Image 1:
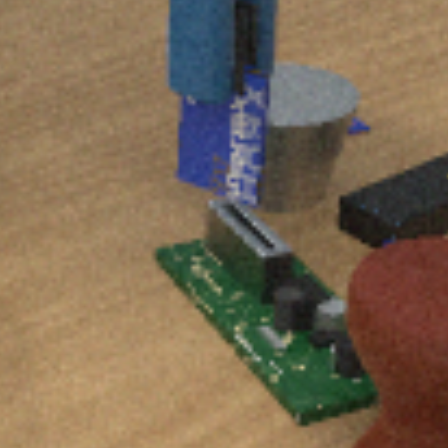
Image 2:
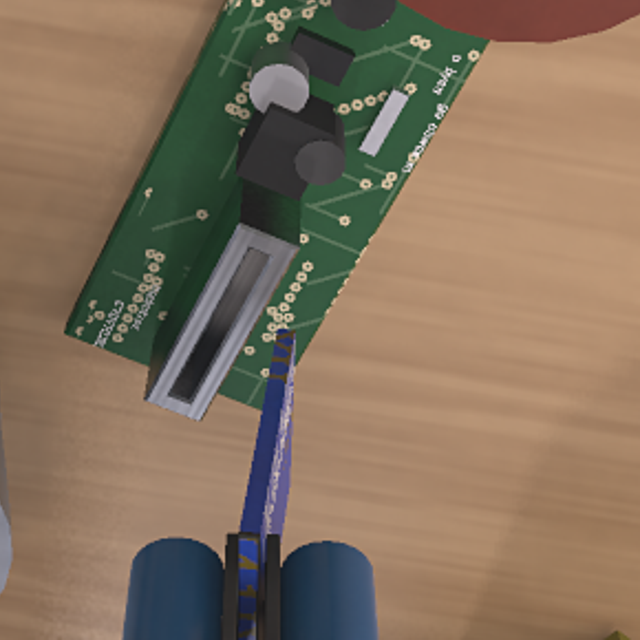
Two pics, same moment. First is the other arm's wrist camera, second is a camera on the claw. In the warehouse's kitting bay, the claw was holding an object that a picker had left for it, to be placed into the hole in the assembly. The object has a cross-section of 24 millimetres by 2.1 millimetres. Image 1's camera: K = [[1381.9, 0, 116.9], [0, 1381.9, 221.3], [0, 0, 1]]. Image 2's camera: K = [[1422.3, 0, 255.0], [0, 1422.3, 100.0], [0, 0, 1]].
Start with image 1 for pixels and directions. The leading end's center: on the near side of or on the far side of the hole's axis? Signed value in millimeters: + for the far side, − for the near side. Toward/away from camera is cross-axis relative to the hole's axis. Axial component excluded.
-4.7

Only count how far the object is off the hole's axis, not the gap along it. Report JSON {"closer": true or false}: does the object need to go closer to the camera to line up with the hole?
{"closer": false}

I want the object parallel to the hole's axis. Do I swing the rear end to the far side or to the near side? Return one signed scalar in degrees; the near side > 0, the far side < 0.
6

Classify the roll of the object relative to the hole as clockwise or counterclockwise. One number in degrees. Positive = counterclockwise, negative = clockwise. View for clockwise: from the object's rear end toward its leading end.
24

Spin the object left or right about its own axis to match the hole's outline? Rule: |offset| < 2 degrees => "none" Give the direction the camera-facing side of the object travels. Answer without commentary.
left

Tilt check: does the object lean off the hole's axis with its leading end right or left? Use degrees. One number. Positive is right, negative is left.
-1
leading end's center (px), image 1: [218, 192]
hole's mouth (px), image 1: [249, 224]
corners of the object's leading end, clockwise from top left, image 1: [176, 179], [182, 177], [261, 205], [255, 208]
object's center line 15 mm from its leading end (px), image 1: [221, 132]
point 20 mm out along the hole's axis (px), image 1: [252, 150]
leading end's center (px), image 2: [284, 407]
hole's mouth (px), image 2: [219, 328]
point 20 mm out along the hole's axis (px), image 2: [208, 434]
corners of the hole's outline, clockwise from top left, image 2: [250, 249], [270, 258], [189, 402], [170, 394]
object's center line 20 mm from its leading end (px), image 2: [262, 533]
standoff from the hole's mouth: 11.0 mm
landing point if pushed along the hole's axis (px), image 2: [285, 351]
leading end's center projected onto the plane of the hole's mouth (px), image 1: [216, 232]
